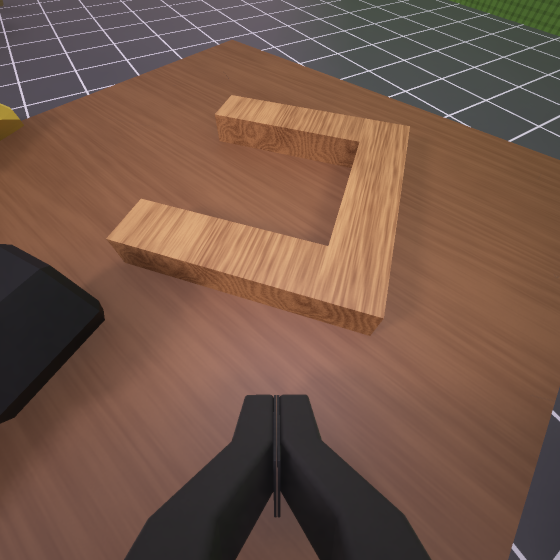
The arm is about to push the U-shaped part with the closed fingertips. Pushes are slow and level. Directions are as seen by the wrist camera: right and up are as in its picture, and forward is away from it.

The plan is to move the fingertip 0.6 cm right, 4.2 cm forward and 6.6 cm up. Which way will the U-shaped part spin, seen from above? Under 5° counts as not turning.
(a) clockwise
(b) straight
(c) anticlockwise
b

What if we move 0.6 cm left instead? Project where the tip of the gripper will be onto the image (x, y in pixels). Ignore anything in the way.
(257, 421)

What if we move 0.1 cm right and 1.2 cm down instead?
(279, 457)

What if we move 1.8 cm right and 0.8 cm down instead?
(331, 444)

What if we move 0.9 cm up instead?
(276, 394)

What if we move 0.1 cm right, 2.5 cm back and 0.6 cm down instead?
(280, 498)
